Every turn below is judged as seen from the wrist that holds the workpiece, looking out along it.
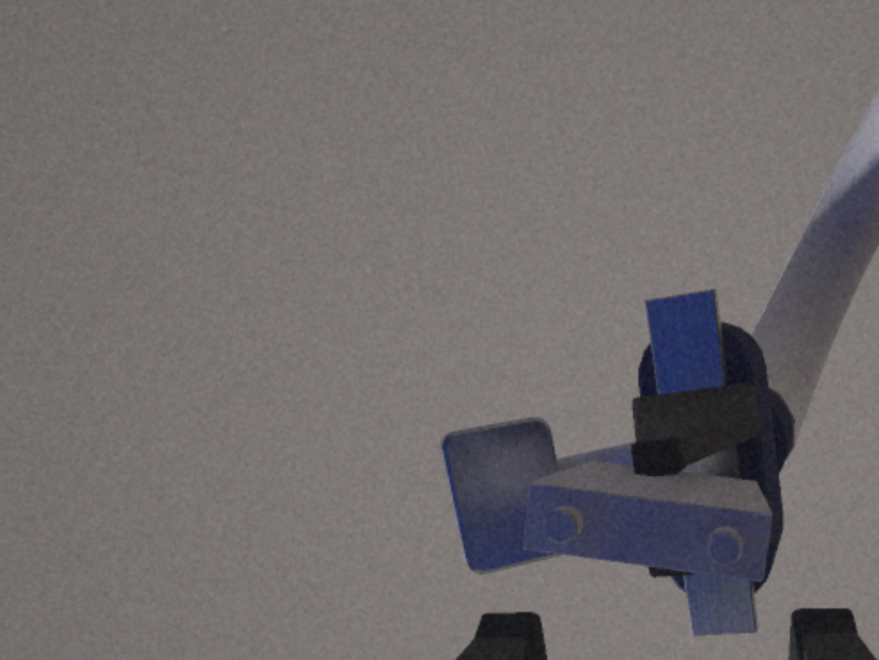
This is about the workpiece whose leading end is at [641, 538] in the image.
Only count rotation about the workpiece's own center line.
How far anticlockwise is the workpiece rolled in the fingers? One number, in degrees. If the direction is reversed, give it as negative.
15

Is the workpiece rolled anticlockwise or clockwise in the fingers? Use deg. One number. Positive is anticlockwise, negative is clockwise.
15
